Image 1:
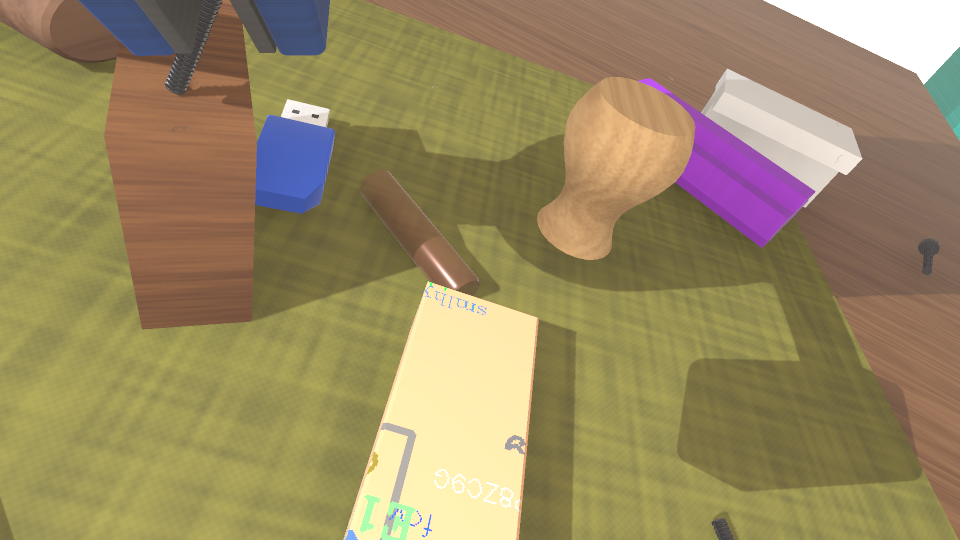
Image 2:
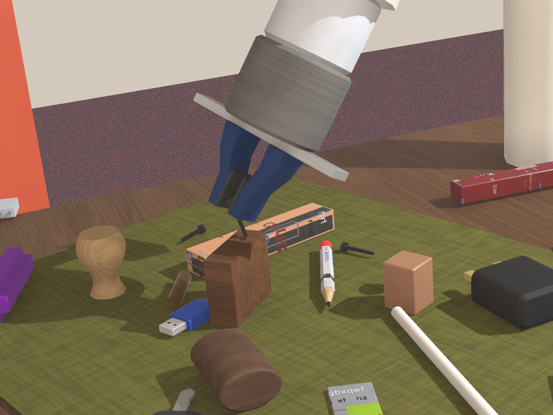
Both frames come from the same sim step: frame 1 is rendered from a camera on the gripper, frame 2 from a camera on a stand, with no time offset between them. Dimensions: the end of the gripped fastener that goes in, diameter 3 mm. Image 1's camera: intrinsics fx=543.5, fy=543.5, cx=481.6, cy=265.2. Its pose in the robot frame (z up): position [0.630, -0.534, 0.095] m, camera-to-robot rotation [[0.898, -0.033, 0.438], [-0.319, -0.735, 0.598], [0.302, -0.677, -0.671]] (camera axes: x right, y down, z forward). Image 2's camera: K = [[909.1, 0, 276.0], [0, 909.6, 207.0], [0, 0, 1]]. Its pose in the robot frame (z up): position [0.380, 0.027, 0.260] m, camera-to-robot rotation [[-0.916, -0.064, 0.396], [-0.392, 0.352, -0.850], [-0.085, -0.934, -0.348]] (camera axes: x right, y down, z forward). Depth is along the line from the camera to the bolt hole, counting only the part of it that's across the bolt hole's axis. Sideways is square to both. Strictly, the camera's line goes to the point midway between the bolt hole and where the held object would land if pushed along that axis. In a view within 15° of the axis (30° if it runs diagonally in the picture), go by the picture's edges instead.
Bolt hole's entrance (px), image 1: [184, 82]
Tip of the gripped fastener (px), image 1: [175, 88]
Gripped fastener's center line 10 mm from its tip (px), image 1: [196, 33]
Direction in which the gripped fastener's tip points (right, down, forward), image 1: [-0.60, 0.62, 0.51]
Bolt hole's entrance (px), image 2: [242, 239]
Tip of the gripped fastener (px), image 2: [246, 236]
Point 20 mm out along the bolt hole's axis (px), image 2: [239, 209]
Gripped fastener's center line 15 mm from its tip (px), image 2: [237, 215]
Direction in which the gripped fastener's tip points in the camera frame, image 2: [0.37, 0.92, 0.16]
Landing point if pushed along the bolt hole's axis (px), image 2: [246, 237]
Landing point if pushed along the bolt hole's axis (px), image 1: [175, 92]

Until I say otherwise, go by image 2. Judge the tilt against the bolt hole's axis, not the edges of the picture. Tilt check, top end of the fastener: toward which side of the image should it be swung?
Right

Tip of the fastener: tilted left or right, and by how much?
Right by 15.9°

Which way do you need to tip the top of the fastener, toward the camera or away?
toward

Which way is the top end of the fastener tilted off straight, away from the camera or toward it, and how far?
Away from the camera, 11.6 degrees

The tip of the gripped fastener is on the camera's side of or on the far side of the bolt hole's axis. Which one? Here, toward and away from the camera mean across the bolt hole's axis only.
Far side

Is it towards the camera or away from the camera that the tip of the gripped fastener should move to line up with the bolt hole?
Towards

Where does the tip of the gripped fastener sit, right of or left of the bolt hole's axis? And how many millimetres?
2.5 mm right

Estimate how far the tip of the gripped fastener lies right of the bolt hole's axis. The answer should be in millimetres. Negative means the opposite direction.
2.5

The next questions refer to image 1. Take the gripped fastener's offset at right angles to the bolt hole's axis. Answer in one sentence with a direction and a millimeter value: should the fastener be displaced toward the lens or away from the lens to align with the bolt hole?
It should be displaced 3.0 mm away from the lens.

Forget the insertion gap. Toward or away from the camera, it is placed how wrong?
Too much toward the camera
